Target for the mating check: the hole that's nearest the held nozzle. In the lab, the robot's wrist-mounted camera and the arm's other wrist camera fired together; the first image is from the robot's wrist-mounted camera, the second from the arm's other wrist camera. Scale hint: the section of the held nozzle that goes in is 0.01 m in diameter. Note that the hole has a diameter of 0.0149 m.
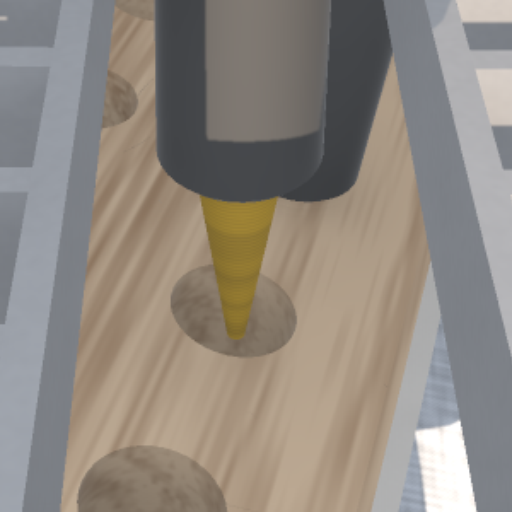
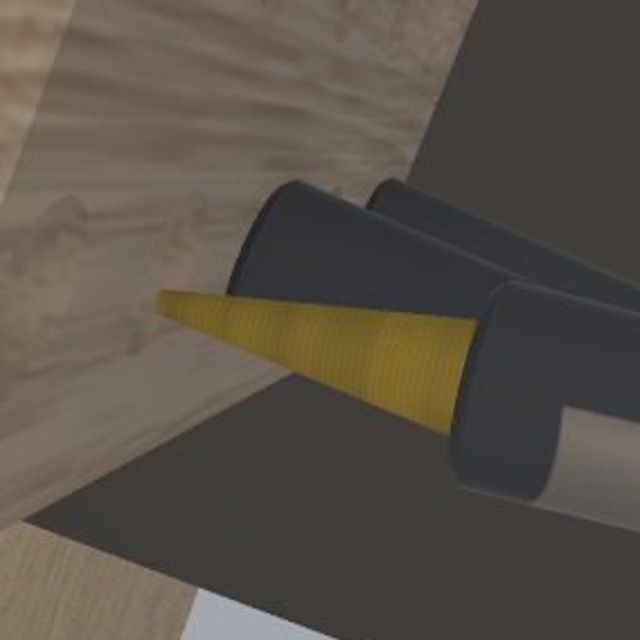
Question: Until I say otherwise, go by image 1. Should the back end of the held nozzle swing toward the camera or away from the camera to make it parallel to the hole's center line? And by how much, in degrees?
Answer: Away, 3°

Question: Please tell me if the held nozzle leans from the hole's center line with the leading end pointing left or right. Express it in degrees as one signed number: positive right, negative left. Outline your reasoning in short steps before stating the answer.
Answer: Leading end at [235, 333]
30 mm back along its center line: [240, 114]
If it were straight, that would be at [291, 116]
The difference has a component of 49.4 px left
At about 9.75 px/mm, that's 49.4 / 9.75 = 5.1 mm
Its back end leans asin(5.1 / 30) = 10° that way, so its leading end points right
Answer: 10

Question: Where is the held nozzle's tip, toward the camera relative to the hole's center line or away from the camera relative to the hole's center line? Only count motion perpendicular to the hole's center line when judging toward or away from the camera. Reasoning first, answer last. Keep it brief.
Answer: Image 1: leading end at [235, 333], hole at [233, 308]
Image 2: leading end at [159, 301], hole at [167, 274]
Let g be the gap along the axis, d the offset away from image 1's camera, and s the offset to the right in image 1
s ≈ 0.9 mm
In image 1 it looks -2.4 mm out along the axis: 0.74 g + 0.67 d = -2.4
In image 2 it looks 0.3 mm out along the axis: 0.97 g + 0.21 d + 0.06 s = 0.3
Solving: g = 1.4 mm, d = -5.1 mm
Answer: Toward
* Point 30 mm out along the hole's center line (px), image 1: [286, 97]
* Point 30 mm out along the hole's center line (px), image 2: [517, 419]
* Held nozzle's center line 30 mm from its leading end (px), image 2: [537, 396]
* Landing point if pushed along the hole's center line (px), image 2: [142, 294]
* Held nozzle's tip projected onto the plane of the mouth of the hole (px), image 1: [233, 342]

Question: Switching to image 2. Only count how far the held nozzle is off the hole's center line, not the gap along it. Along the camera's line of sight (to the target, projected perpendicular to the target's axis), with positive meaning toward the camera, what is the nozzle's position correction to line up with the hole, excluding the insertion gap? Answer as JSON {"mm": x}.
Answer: {"mm": -4.7}
